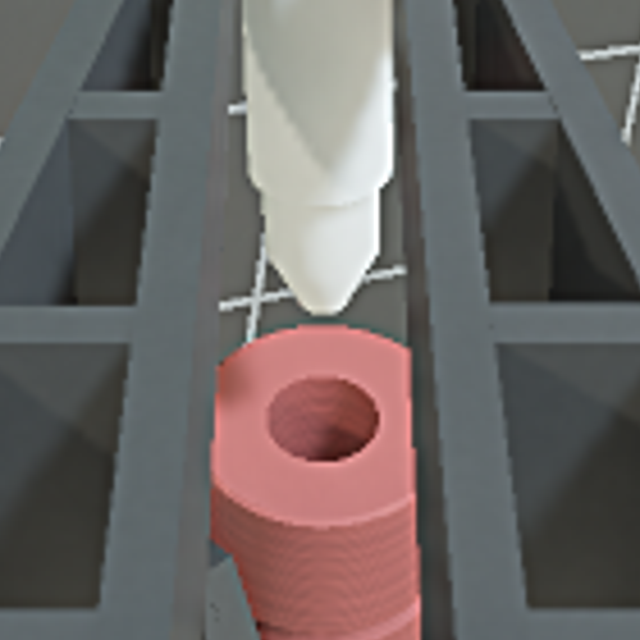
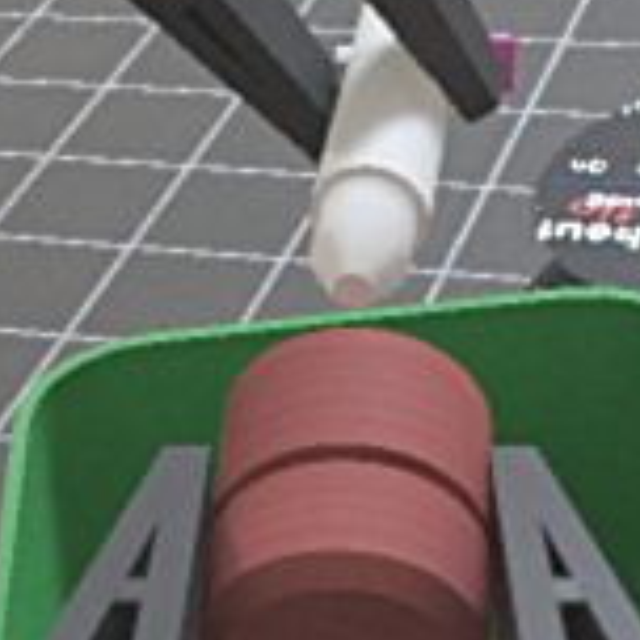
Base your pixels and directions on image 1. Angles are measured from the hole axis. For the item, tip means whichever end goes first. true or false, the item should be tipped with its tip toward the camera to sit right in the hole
false

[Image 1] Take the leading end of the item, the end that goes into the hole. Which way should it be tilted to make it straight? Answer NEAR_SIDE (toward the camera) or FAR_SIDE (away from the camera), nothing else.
FAR_SIDE

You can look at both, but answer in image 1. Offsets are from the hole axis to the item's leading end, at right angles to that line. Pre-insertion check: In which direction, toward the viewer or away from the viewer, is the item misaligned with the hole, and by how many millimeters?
Toward the viewer, 1.7 mm
